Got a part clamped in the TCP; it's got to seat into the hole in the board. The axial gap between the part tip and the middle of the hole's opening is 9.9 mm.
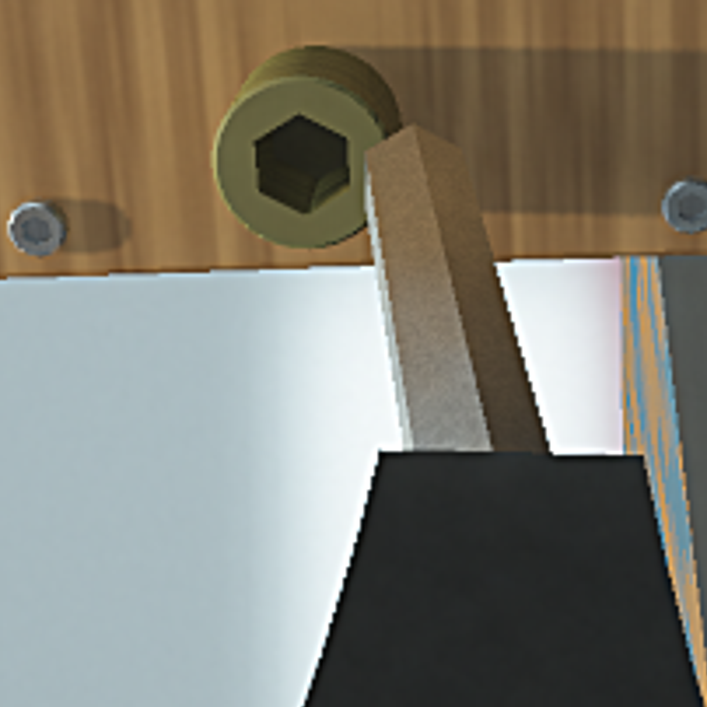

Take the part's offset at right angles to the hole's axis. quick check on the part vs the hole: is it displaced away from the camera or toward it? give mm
toward the camera, 5 mm
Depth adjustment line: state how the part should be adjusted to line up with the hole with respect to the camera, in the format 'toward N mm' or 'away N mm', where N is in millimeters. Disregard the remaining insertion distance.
away 5 mm
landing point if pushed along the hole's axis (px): [419, 138]
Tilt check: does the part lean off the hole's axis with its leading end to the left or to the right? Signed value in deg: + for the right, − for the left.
-9
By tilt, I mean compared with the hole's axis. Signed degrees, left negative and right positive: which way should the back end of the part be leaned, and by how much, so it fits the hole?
-9°
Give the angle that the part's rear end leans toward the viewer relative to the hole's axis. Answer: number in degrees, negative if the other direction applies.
-3
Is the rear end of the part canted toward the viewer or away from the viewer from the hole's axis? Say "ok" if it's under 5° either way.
ok
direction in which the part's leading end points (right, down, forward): [-0.14, -0.39, 0.91]
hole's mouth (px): [302, 165]
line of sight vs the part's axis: 23°
